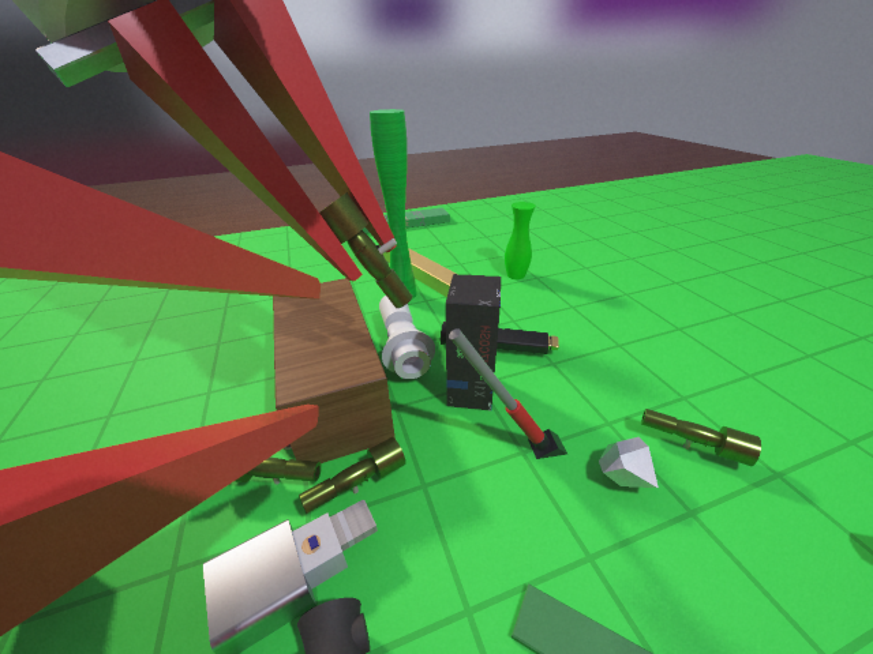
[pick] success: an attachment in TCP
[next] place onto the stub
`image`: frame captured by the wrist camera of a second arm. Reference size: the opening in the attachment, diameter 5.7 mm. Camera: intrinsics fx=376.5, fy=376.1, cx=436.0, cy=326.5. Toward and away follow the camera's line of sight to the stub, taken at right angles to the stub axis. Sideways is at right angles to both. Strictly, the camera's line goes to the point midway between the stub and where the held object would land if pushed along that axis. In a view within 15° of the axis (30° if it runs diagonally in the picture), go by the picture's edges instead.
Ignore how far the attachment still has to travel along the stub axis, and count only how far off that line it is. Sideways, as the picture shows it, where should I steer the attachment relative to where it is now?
Further right
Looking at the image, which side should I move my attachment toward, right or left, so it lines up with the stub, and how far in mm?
Right, 7.9 mm
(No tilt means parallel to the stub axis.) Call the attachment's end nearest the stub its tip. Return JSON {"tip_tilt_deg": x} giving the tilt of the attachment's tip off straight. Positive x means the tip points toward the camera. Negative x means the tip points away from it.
{"tip_tilt_deg": 10}
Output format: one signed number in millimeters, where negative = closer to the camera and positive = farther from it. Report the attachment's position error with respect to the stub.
26.1
